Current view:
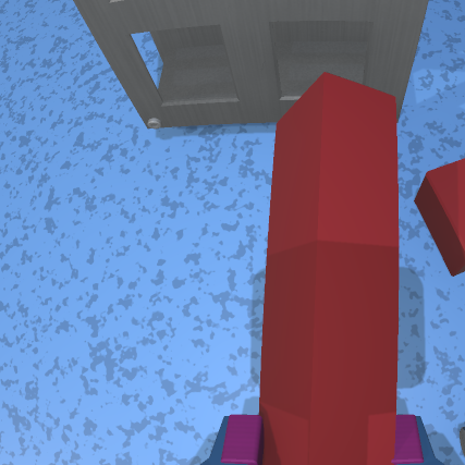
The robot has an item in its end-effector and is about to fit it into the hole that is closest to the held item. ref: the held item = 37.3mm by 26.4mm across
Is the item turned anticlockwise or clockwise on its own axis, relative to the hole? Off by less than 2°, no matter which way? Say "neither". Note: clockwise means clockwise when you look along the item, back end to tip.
Clockwise
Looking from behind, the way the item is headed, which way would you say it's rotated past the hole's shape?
Clockwise.
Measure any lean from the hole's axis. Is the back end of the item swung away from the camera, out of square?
Yes
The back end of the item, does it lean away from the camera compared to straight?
Yes
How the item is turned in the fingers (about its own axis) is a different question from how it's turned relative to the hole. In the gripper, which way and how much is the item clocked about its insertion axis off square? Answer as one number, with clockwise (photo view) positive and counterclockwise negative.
28°
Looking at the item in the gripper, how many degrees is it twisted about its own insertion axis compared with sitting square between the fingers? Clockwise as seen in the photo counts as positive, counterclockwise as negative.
28°
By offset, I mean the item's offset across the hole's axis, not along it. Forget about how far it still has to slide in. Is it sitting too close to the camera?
No
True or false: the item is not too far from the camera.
False
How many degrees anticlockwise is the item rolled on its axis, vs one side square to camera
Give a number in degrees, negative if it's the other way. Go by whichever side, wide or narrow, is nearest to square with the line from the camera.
-28
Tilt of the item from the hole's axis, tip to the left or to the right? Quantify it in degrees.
Right, 2°
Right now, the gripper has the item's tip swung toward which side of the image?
Right
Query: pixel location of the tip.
[332, 107]
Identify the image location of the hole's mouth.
[321, 64]
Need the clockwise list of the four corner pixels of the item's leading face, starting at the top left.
[325, 71], [392, 95], [338, 136], [279, 120]
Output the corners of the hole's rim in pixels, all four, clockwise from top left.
[272, 23], [370, 23], [361, 98], [281, 98]
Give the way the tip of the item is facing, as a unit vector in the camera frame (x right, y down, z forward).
[0.04, -0.98, 0.19]
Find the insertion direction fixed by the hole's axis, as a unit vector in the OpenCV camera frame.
[0.00, -0.97, 0.26]
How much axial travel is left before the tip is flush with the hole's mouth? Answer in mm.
17.8 mm
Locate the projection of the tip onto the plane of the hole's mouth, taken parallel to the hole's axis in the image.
[332, 68]
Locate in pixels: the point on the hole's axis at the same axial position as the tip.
[321, 103]
